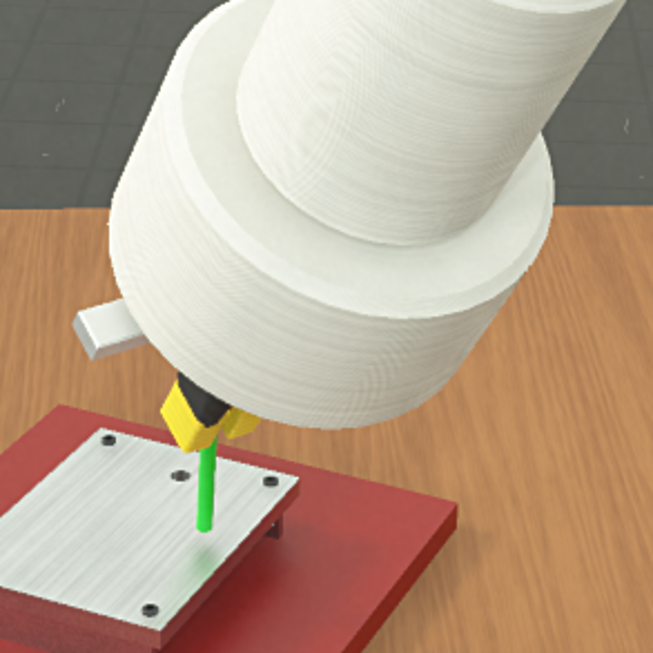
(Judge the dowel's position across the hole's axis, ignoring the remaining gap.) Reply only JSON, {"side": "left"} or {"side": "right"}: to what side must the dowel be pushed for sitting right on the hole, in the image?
{"side": "left"}

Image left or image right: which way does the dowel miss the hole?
Image right

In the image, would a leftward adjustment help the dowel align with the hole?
Yes

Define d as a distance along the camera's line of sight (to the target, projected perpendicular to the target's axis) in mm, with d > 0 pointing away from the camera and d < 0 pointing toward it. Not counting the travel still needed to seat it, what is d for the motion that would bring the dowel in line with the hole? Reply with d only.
29.9

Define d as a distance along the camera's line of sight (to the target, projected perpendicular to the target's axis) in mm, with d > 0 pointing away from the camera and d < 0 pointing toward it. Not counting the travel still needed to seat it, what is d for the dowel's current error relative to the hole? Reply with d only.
-29.9

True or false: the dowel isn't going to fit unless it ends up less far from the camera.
False

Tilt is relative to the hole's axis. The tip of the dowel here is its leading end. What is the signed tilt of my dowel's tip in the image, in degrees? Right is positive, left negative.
-2°

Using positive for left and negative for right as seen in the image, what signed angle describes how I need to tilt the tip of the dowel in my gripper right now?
-2°
